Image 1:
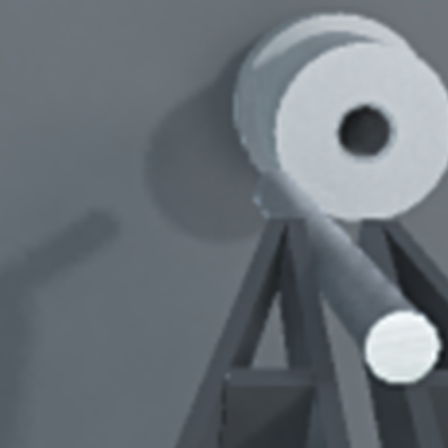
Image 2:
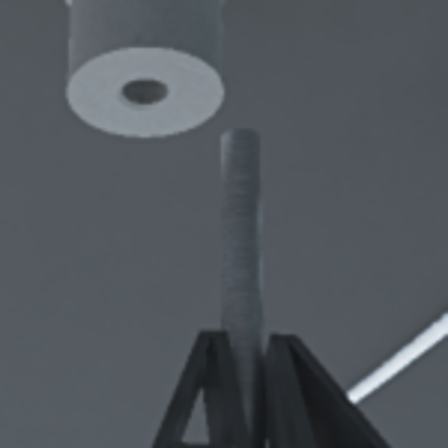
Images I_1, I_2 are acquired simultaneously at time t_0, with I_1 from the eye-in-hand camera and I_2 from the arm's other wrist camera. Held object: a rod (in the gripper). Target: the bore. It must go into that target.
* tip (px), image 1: [276, 192]
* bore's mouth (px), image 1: [365, 132]
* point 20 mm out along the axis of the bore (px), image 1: [406, 162]
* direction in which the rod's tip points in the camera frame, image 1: [-0.04, -0.18, 0.98]
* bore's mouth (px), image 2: [145, 95]
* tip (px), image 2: [240, 138]
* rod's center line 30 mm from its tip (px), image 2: [243, 375]
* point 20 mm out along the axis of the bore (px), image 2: [143, 236]
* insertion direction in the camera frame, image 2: [0.03, -0.92, 0.39]
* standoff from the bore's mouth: 8.7 mm
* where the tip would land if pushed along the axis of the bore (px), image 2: [238, 78]
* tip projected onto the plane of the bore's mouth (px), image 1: [265, 177]
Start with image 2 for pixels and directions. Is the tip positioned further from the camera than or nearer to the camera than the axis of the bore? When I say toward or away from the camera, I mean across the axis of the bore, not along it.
nearer
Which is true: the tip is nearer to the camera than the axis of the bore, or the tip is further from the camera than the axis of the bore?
nearer
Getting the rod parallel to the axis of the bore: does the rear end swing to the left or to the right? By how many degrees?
right, 1 deg
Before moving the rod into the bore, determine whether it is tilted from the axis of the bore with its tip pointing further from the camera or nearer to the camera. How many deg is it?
0 deg
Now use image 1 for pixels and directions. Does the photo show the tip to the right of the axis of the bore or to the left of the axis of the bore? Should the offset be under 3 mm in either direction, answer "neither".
left
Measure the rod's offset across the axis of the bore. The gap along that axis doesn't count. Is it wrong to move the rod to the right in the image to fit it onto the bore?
No
